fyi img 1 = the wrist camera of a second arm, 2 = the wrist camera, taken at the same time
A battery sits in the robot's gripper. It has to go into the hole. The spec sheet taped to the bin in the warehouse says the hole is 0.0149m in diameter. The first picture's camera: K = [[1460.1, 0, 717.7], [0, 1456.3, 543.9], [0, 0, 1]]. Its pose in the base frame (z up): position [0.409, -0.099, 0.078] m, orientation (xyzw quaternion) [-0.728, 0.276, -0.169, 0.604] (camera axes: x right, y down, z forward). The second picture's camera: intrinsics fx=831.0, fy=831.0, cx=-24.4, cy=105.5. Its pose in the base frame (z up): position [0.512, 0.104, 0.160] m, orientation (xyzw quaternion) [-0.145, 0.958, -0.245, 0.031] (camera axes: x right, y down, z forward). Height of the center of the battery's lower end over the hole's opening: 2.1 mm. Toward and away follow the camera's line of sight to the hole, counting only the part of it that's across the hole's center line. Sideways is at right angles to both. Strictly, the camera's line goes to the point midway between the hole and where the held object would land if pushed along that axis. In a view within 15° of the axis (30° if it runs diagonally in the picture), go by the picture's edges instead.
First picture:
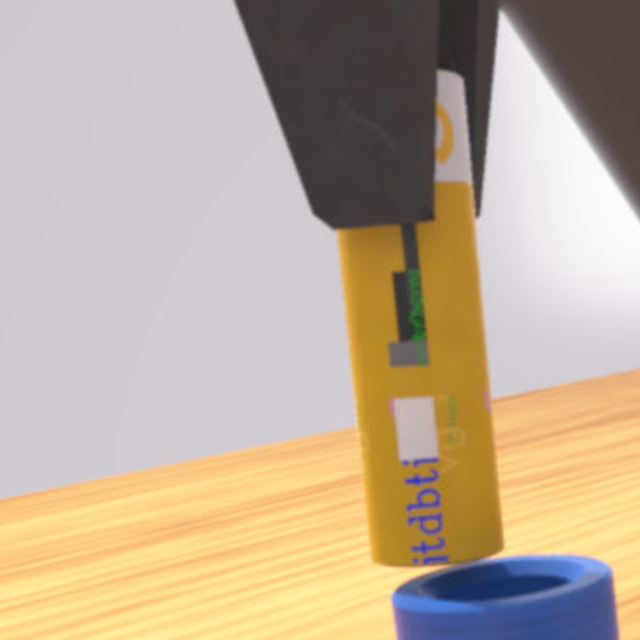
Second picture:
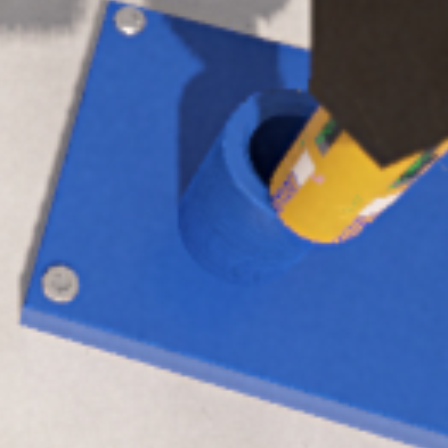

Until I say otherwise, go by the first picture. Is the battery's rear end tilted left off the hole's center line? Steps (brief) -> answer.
Tip at [438, 556]
30 mm back along its center line: [411, 276]
If it were straight, that would be at [401, 276]
The difference has a component of 9.6 px right
At about 9.76 px/mm, that's 9.6 / 9.76 = 1.0 mm
Its rear end leans asin(1.0 / 30) = 2° that way, so its tip points left
So: No

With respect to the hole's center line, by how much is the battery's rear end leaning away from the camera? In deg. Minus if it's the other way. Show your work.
If it were straight, the battery would be seen about 78° from end-on
It's seen about 81° from end-on
Its rear end leans 81 - 78 = 3° farther from the camera, so its tip points closer to the camera
So: 3

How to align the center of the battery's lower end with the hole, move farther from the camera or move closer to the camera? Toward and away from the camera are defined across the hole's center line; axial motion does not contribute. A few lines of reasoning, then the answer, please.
The first picture: tip at [438, 556], hole at [502, 579]
The second picture: tip at [319, 197], hole at [299, 151]
Let g be the gap along the axis, d the offset away from the first picture's camera, and s the offset to the right in the first picture
s ≈ -6.3 mm
In the first picture it looks 3.2 mm out along the axis: 0.98 g + 0.22 d = 3.2
In the second picture it looks -3.7 mm out along the axis: 0.55 g - 0.84 d + 0.01 s = -3.7
Solving: g = 2.0 mm, d = 5.6 mm
So: Closer

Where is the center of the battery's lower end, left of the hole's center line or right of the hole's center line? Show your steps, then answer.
Tip at [438, 556], hole at [502, 579]
Gap along the axis ≈ 2.1 mm
Pushed straight in, it lands at [441, 575]
Its miss has a component of 60.1 px left
Scale that way ≈ 9.49 px/mm
Offset = 60.1 / 9.49 = 6.3 mm
So: Left
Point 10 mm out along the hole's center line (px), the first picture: [490, 486]
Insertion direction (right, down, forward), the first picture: [0.09, 0.97, 0.21]
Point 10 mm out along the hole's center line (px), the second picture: [323, 121]
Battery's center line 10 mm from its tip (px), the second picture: [342, 170]
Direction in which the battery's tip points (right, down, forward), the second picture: [0.05, 0.47, 0.88]
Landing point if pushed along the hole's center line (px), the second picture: [314, 202]
